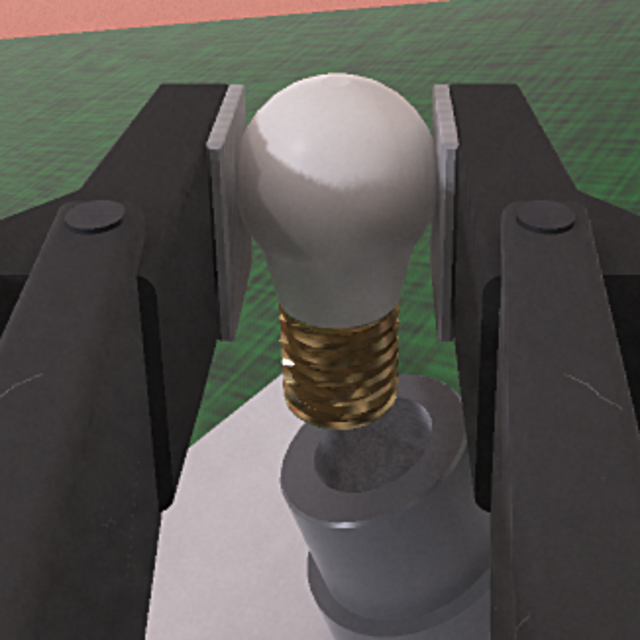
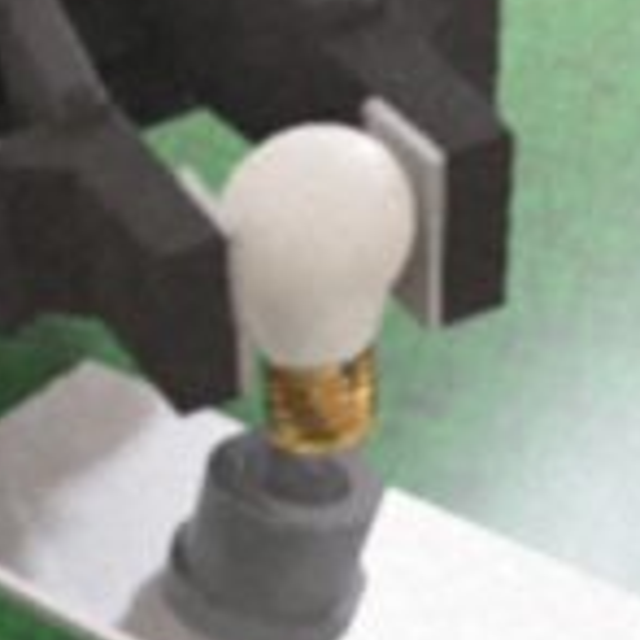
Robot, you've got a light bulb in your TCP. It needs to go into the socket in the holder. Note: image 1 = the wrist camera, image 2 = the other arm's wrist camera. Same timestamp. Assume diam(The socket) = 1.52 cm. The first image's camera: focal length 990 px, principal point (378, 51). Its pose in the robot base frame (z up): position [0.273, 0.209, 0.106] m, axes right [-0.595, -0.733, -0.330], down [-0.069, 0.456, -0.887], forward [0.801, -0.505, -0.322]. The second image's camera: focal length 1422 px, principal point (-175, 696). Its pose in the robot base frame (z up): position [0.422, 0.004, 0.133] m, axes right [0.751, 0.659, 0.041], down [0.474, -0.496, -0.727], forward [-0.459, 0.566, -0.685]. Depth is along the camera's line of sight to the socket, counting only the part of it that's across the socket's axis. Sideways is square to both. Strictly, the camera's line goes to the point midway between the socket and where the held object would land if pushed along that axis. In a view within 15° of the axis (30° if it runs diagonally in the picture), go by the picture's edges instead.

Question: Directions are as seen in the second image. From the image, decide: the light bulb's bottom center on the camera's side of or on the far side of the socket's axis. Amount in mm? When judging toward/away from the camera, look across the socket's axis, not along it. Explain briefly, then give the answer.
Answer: The second image: bottom at (320, 421), socket at (296, 473)
The first image: bottom at (340, 393), socket at (372, 442)
Let g be the gap along the axis, d the offset away from the second image's camera, and s the offset to the right in the second image
s ≈ 0.9 mm
In the second image it looks 7.3 mm out along the axis: 0.85 g + 0.52 d = 7.3
In the first image it looks 6.6 mm out along the axis: 0.78 g - 0.41 d + 0.47 s = 6.6
Solving: g = 8.2 mm, d = 0.6 mm
Answer: 0.6 mm to the far side
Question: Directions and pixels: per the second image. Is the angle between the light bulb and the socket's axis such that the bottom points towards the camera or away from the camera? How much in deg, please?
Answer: 11° away
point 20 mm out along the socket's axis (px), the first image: (314, 310)
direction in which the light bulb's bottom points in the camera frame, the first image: [0.00, 0.94, 0.33]
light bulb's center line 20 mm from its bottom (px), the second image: (313, 292)
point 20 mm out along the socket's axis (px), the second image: (338, 341)
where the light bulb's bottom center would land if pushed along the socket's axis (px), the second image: (303, 473)
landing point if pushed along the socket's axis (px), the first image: (363, 445)
